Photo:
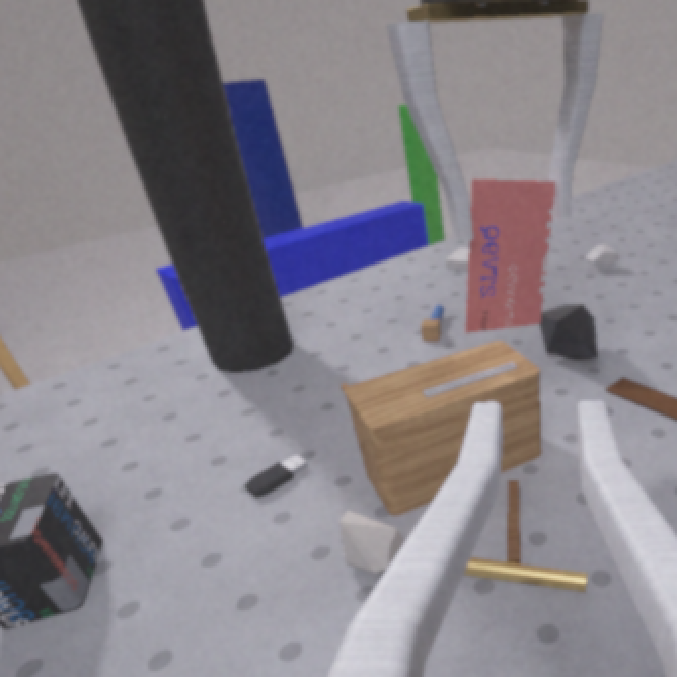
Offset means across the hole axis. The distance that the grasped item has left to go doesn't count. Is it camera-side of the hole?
No.

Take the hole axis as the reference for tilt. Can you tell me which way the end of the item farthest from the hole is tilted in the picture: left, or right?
Right

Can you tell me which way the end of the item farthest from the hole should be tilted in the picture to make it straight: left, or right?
Left

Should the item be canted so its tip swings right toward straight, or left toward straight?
Right

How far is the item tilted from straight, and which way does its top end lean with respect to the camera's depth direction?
5 degrees, top end away from the camera

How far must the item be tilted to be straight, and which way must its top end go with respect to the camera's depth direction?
5 degrees, top end toward the camera

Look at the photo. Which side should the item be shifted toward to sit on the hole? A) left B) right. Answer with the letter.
A

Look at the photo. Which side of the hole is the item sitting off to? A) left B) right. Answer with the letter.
B
